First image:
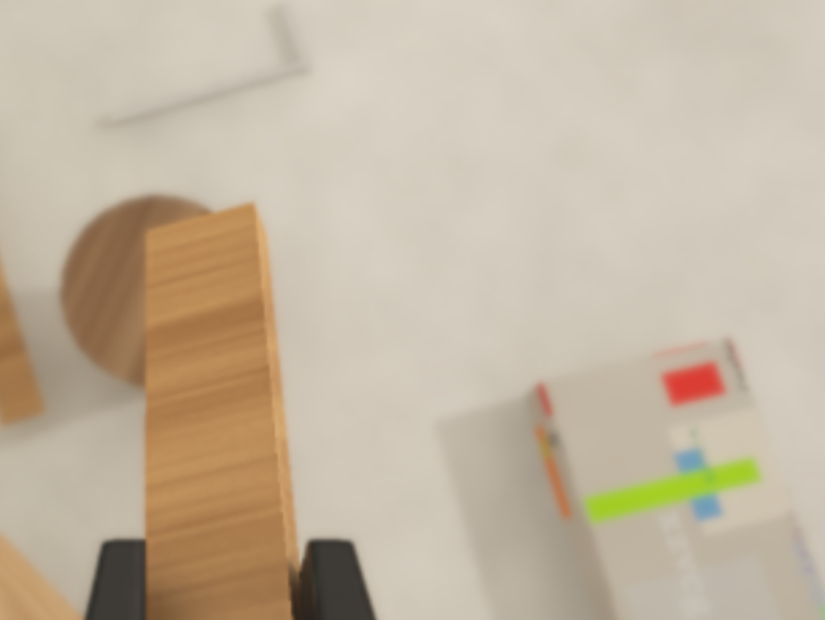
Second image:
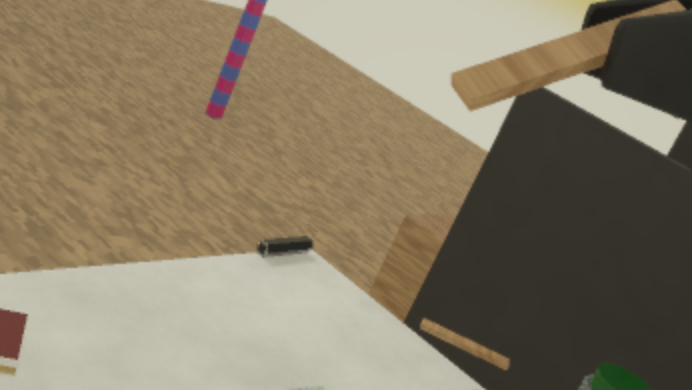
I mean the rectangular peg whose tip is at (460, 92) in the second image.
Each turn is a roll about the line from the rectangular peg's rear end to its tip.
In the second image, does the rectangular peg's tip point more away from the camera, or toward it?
toward
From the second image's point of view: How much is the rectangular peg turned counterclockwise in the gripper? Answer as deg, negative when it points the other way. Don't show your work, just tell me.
-19
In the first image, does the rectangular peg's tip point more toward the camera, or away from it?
away
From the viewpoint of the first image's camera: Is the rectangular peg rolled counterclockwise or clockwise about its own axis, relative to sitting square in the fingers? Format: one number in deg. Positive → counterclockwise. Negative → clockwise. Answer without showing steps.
+19
